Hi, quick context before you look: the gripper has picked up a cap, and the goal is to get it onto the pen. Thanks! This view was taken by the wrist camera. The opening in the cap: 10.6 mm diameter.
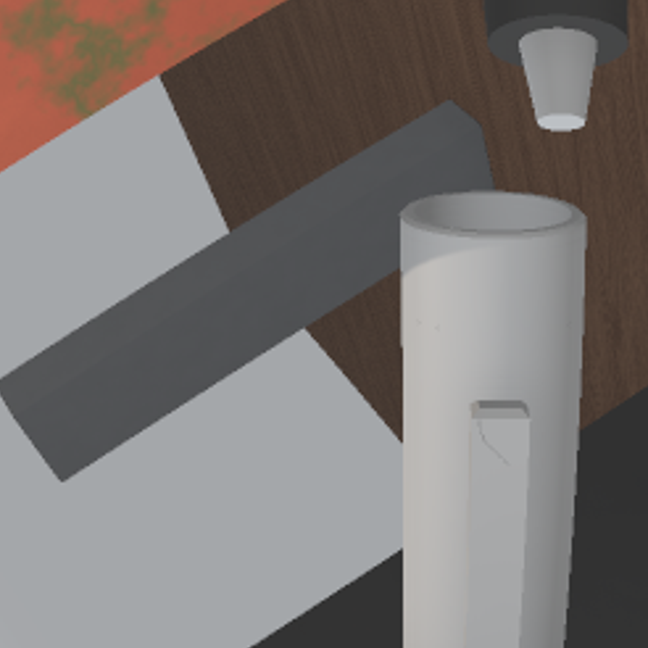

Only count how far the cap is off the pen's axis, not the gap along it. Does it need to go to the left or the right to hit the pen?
right
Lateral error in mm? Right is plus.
-4.5 mm
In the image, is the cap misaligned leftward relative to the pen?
Yes
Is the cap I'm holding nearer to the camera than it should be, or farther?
It's farther than it should be.
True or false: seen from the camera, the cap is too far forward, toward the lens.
False
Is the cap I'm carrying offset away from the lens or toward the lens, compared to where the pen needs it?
It's offset away from the lens.
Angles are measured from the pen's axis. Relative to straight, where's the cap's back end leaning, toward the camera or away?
It's leaning away from the camera.
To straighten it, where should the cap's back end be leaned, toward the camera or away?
It should be leaned toward the camera.
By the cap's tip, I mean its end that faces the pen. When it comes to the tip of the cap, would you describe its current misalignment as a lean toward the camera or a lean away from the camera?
Toward
